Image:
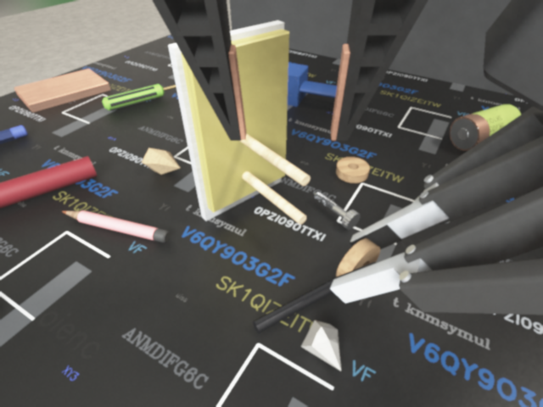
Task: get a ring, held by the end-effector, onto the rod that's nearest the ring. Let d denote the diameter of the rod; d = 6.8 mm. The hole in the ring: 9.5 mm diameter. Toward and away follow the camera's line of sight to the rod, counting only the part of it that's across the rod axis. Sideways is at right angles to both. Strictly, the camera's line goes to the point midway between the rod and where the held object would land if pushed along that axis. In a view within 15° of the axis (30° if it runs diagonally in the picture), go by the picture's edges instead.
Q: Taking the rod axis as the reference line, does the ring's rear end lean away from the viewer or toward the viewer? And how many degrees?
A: 0°

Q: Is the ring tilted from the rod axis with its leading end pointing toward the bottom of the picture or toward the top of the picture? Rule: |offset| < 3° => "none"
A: none

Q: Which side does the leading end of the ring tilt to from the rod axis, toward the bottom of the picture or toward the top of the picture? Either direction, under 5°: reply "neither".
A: neither

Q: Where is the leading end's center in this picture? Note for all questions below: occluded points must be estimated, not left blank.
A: [353, 259]

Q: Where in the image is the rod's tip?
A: [302, 219]

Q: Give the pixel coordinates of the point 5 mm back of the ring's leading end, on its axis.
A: [359, 264]

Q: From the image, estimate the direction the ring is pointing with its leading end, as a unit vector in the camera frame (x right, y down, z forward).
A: [-0.66, -0.51, 0.55]

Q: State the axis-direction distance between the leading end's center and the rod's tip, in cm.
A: 4.19 cm

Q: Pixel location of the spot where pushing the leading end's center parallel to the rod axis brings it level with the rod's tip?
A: [302, 219]

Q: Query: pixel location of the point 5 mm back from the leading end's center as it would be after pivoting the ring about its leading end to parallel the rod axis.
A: [359, 264]

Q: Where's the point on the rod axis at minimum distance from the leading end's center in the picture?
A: [353, 259]
